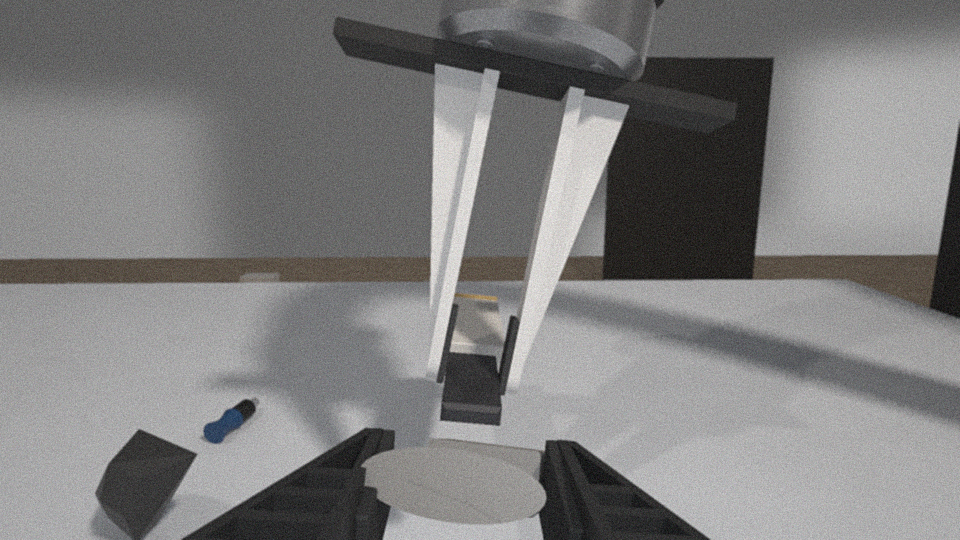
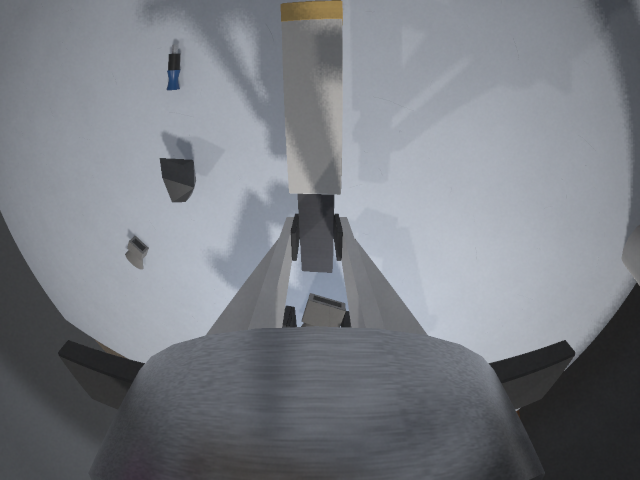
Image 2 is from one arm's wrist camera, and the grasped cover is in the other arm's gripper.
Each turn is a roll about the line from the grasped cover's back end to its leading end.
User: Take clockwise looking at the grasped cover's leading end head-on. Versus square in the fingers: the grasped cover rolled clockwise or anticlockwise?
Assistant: Anticlockwise
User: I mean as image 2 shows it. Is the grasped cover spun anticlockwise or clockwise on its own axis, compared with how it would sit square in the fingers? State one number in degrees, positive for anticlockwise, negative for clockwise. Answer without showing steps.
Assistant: 3
